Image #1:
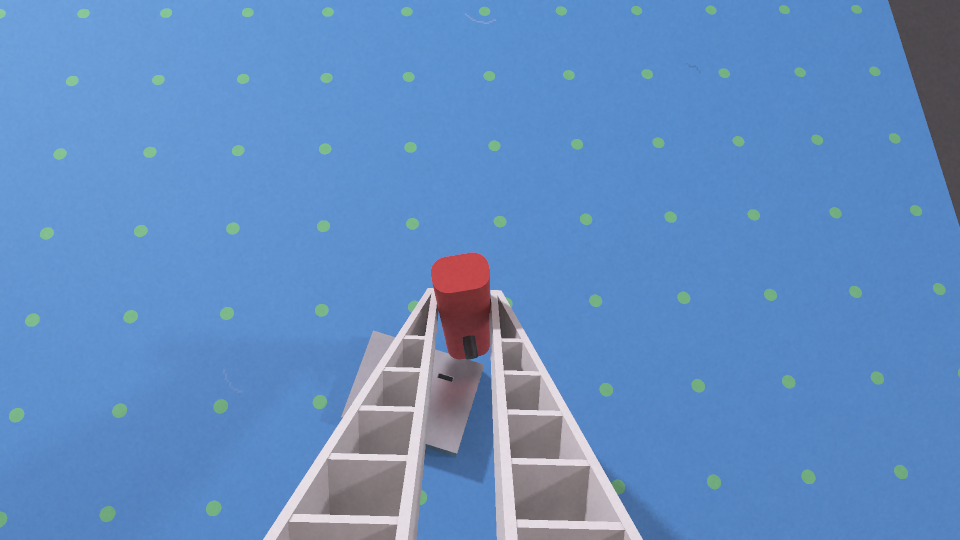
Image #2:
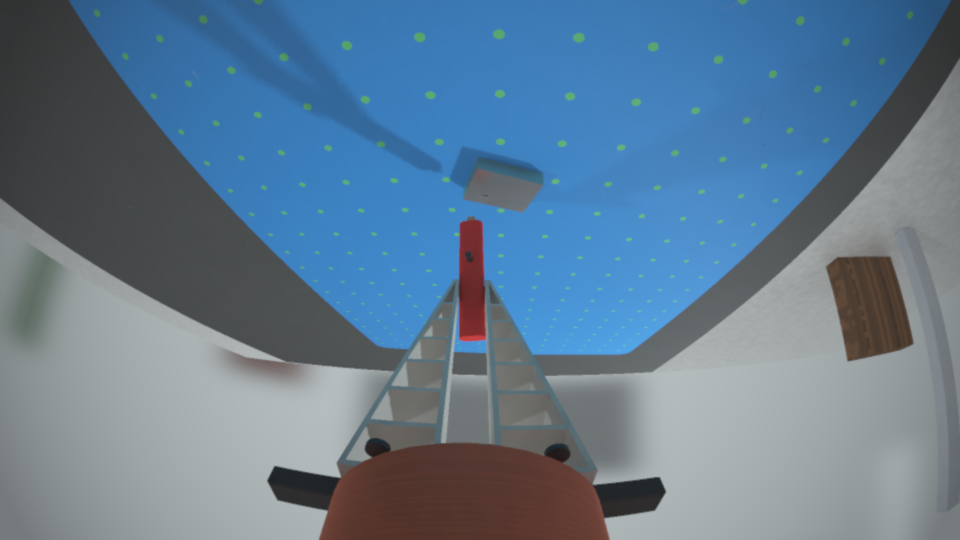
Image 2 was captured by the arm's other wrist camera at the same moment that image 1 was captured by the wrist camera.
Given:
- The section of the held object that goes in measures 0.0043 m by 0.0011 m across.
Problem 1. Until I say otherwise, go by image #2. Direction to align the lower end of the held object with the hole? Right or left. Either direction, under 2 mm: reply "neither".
right

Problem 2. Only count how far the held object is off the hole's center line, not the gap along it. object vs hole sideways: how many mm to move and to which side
7 mm, right

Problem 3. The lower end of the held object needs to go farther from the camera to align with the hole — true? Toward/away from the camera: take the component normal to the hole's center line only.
no

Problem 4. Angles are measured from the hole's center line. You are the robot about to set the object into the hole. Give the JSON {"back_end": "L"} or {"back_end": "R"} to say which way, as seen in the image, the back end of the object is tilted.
{"back_end": "R"}

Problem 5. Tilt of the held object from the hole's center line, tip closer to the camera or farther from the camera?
farther

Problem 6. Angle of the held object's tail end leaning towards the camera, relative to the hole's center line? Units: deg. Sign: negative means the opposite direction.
2.8

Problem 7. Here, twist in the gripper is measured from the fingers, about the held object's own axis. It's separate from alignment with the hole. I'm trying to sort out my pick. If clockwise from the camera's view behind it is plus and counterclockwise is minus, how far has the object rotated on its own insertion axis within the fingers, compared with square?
-11.1°

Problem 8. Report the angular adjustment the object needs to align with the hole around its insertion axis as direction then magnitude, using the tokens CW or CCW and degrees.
CW 26.5

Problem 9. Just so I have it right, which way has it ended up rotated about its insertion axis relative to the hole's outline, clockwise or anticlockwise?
Anticlockwise
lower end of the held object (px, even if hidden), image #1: [468, 348]
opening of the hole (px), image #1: [445, 377]
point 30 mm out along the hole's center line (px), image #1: [447, 350]
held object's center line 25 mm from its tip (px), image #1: [466, 326]
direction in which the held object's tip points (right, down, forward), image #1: [0.01, 0.33, 0.94]
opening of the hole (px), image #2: [484, 195]
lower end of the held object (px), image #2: [471, 216]
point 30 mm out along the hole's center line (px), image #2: [481, 243]
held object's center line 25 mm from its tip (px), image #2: [471, 256]
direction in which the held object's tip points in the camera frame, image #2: [-0.02, -0.88, 0.47]
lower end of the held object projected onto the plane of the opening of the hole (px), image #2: [472, 202]
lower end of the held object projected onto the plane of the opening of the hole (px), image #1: [467, 356]

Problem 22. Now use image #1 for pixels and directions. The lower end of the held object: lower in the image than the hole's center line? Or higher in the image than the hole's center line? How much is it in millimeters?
7 mm higher

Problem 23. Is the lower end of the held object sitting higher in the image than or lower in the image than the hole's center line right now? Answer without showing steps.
higher
